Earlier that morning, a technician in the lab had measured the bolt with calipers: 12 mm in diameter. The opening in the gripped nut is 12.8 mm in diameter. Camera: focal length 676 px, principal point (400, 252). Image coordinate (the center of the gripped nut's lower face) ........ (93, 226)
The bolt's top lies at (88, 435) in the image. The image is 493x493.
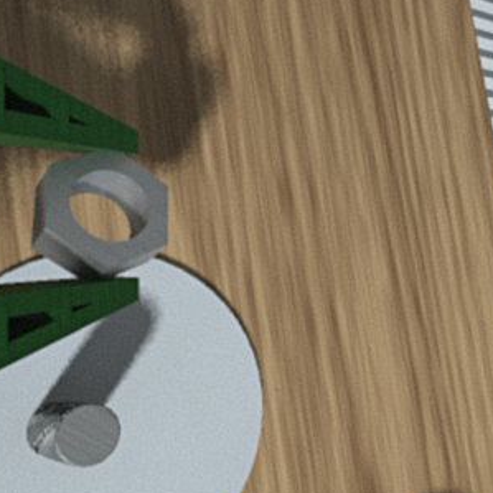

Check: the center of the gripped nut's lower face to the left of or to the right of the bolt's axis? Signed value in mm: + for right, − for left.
-5.9
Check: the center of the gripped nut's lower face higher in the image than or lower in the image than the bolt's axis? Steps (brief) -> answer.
Leading end at (93, 226), bolt at (88, 435)
Gap along the axis ≈ 12.9 mm
Pushed straight on, it lands at (74, 239)
Its miss has a component of 194.8 px toward the top of the picture
Scale that way ≈ 5.33 px/mm
Offset = 194.8 / 5.33 = 36.5 mm
So: Higher
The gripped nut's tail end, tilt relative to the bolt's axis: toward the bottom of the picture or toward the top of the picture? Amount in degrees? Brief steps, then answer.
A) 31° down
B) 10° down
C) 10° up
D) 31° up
Leading end at (93, 226)
10 mm back along its center line: (110, 205)
If it were straight, that would be at (109, 215)
The difference has a component of 9.7 px toward the top of the picture
At about 5.82 px/mm, that's 9.7 / 5.82 = 1.7 mm
Its tail end leans asin(1.7 / 10) = 10° that way, so its leading end points toward the bottom of the picture
So: C
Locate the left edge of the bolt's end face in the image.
(55, 436)
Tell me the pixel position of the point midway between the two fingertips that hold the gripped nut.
(121, 215)
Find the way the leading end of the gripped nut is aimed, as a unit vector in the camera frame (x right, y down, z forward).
[-0.62, 0.32, 0.71]
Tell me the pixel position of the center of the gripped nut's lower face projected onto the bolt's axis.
(109, 438)
